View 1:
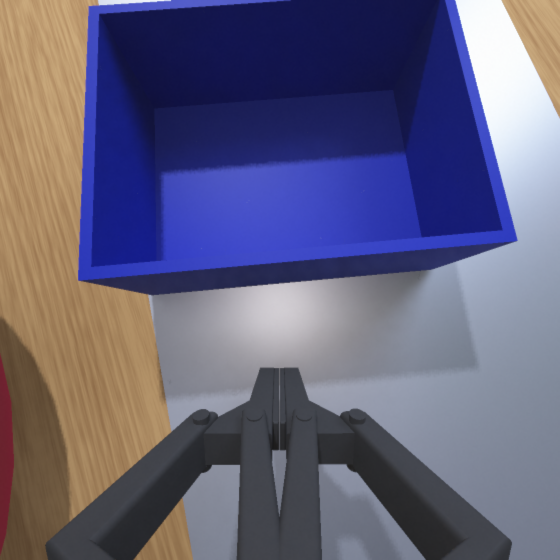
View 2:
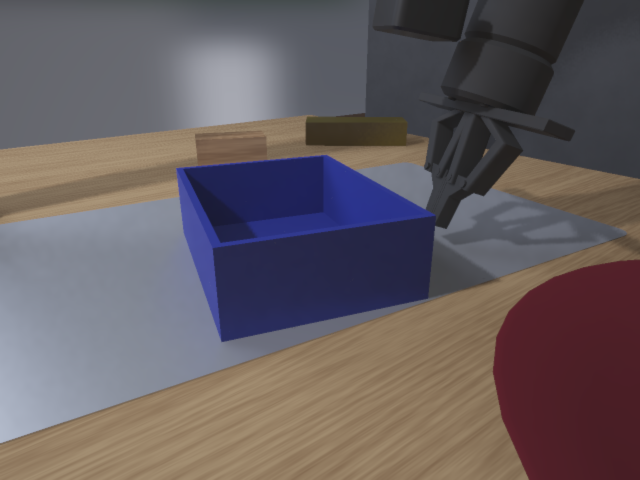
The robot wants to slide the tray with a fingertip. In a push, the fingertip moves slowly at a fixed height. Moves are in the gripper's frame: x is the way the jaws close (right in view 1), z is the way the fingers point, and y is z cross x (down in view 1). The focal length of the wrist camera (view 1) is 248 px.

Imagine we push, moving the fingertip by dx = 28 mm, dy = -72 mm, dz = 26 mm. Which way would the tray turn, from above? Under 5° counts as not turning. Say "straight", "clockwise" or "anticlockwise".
anticlockwise

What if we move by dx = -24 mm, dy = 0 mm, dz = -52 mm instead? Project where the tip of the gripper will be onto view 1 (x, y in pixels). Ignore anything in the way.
(161, 523)
